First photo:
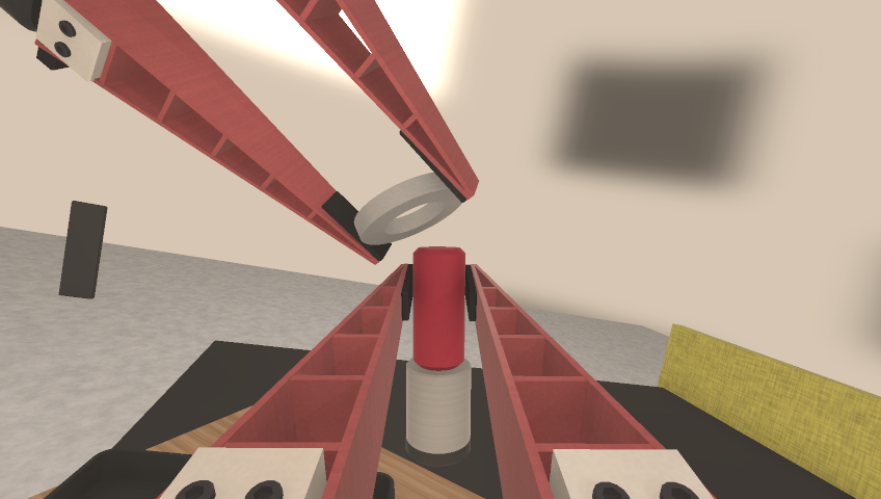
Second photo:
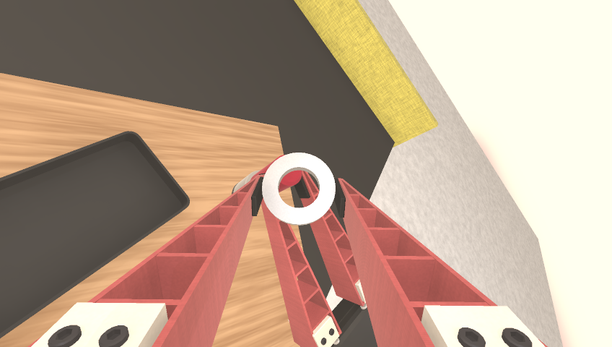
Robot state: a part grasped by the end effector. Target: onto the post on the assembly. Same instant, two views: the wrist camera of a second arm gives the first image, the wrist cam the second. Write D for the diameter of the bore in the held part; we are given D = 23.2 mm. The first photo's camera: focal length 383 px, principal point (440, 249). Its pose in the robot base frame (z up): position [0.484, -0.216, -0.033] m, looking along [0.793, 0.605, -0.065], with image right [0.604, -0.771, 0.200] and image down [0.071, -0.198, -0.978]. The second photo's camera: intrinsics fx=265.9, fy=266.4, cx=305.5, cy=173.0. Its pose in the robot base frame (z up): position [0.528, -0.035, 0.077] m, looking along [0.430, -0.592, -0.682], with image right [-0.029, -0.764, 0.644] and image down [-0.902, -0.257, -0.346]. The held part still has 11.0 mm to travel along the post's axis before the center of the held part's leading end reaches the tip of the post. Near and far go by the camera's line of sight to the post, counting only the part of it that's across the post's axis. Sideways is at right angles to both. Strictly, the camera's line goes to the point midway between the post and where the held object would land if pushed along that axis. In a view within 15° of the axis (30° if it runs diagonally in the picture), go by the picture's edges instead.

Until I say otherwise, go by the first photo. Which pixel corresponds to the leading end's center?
(415, 218)
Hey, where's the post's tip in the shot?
(439, 247)
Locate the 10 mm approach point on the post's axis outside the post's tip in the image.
(439, 222)
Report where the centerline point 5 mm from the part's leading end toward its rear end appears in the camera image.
(409, 206)
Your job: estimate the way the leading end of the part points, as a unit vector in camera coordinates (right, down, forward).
[0.42, 0.89, -0.19]
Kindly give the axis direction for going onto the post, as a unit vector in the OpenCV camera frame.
[-0.01, 1.00, 0.06]
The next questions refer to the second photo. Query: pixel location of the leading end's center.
(298, 189)
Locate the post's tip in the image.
(289, 169)
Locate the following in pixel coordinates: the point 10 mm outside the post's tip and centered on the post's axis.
(297, 164)
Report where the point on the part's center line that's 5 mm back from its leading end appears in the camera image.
(298, 187)
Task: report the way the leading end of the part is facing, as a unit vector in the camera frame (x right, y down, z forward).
[-0.03, 0.28, 0.96]
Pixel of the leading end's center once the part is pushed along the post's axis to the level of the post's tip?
(289, 193)
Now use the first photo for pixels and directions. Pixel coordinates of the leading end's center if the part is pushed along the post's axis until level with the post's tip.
(414, 249)
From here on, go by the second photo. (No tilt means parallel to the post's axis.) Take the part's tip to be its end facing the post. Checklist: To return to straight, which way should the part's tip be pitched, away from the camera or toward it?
The tip should be pitched 27° toward the camera.
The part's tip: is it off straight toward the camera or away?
Away, by 27°.
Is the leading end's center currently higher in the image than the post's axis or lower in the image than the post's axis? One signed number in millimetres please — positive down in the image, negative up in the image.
13
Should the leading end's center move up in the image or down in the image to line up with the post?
up
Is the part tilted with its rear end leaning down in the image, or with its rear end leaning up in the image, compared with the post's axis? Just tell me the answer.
up
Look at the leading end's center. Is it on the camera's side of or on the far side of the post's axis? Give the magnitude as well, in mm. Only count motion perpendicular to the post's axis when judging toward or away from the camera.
camera's side, 8 mm
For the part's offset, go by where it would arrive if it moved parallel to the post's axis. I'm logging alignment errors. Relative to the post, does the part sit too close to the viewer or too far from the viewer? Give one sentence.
It sits too close to the viewer.
